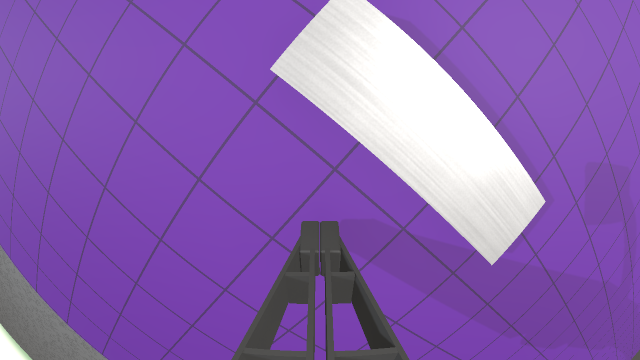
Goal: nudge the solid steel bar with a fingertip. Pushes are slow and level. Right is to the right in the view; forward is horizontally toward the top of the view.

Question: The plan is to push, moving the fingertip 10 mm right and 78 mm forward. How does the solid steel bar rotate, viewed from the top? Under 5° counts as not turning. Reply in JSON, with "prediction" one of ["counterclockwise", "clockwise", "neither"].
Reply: {"prediction": "clockwise"}
